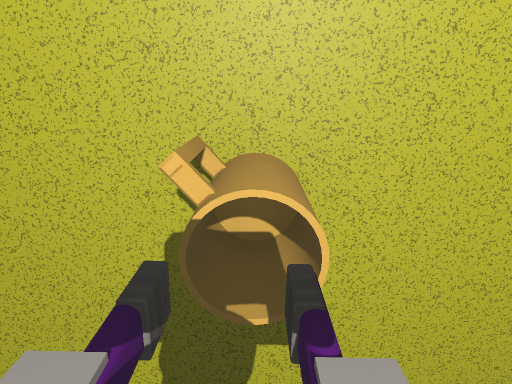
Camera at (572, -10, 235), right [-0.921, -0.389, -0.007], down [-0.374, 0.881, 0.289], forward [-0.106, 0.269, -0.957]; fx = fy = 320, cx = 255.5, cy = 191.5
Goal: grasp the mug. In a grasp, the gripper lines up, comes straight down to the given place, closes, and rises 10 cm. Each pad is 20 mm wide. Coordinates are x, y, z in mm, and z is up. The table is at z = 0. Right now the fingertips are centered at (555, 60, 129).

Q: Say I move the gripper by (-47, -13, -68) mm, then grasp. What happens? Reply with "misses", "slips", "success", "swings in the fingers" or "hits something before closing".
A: success
